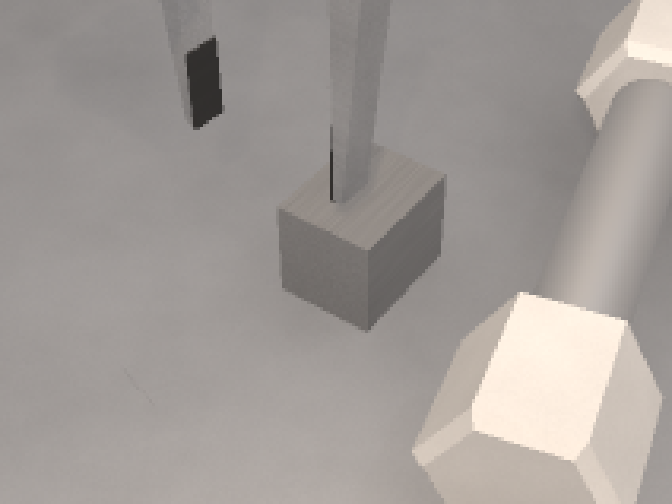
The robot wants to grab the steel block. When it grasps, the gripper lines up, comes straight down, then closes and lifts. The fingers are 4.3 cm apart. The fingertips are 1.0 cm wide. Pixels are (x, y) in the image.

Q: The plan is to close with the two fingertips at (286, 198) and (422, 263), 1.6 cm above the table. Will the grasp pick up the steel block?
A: Yes
